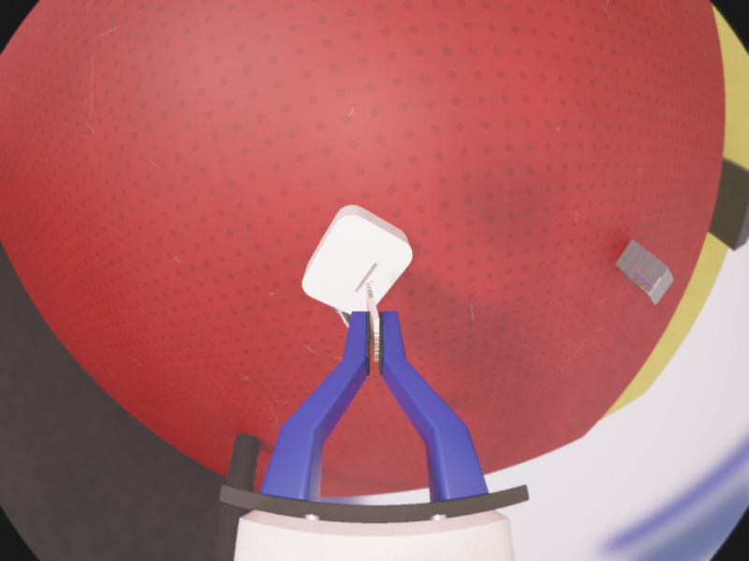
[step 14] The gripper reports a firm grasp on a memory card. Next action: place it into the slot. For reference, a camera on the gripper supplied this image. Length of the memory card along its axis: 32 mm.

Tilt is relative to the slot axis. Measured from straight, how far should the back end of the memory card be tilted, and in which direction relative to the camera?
6.3°, away from the camera
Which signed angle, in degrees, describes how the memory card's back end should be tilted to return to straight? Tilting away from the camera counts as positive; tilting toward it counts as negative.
+6.3°
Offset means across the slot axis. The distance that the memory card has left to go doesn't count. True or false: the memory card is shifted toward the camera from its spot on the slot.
True
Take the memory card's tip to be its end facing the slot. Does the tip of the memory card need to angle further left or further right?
Further right
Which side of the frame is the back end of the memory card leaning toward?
Right
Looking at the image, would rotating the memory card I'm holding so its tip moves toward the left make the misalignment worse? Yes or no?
Yes
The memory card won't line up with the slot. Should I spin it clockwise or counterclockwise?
Spin it 32.8° clockwise.
